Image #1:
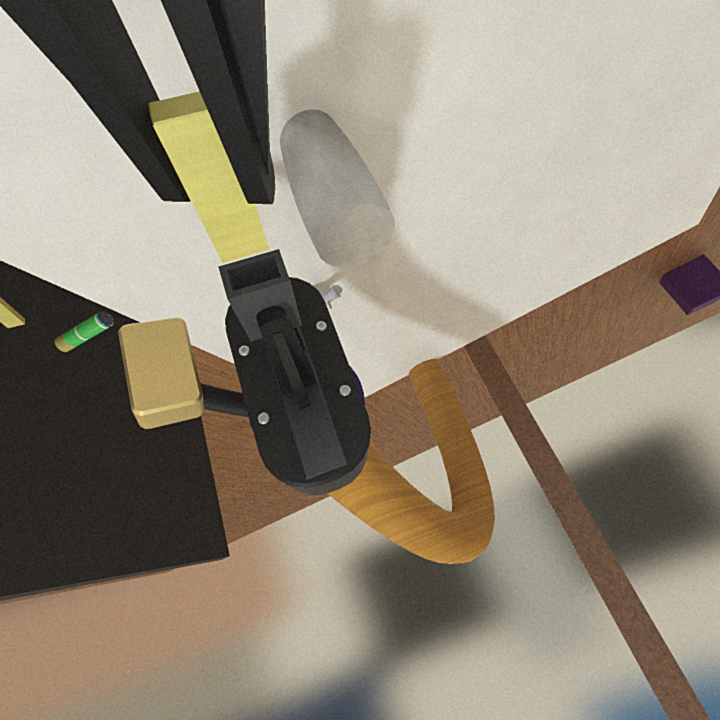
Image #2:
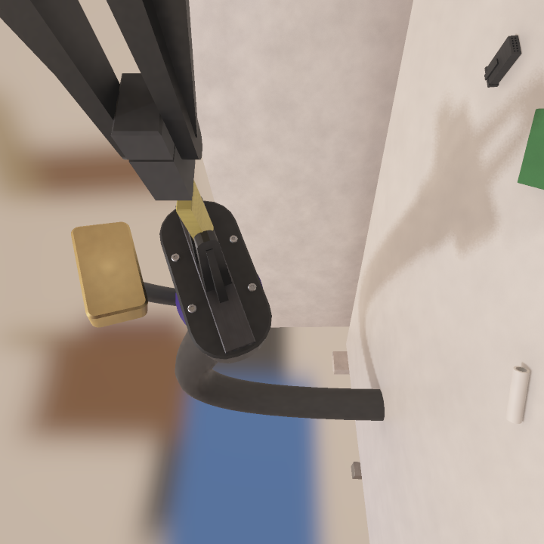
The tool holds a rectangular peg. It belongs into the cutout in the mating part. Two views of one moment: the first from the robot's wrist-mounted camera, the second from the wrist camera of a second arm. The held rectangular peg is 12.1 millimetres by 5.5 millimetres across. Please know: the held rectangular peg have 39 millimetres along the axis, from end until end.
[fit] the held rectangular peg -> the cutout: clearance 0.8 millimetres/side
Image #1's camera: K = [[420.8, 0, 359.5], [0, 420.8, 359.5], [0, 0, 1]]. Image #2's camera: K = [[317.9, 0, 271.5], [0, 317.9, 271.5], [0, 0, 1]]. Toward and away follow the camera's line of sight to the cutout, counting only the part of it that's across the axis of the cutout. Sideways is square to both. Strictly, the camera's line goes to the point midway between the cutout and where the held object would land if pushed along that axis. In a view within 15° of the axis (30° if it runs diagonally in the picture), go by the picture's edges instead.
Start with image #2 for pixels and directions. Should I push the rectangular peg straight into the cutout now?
Yes. It's lined up and straight, so slide it straight in.
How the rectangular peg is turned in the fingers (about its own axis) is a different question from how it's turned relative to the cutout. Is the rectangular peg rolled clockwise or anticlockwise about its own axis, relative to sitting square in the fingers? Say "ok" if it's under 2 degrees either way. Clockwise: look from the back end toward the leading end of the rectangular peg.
anticlockwise
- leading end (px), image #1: [243, 248]
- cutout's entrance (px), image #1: [253, 273]
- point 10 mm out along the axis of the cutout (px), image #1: [245, 251]
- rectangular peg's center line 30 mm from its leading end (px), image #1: [204, 151]
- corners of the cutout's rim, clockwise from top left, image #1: [226, 270], [274, 256], [281, 276], [232, 291]
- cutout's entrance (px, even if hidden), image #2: [176, 175]
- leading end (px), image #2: [184, 194]
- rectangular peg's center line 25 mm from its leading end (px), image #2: [200, 225]
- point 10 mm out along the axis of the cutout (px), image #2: [184, 192]
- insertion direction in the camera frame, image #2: [0.00, -0.29, -0.96]
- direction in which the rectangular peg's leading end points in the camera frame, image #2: [0.00, -0.29, -0.96]
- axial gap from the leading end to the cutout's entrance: 0.0117 m
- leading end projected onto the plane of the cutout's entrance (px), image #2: [175, 175]
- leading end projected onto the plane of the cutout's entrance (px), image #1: [254, 274]
